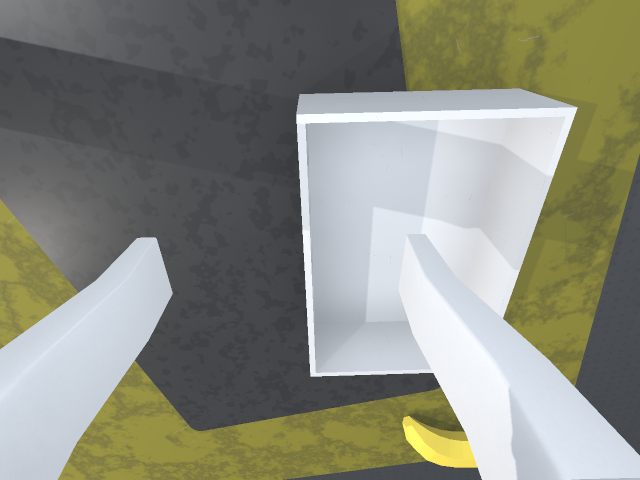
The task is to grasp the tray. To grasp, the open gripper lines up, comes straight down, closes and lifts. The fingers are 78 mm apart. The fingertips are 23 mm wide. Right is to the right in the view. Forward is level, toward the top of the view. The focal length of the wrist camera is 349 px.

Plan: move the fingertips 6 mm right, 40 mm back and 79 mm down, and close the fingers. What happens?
It's held firmly, and lifts cleanly.

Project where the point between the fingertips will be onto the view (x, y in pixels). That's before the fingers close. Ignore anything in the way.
(307, 240)
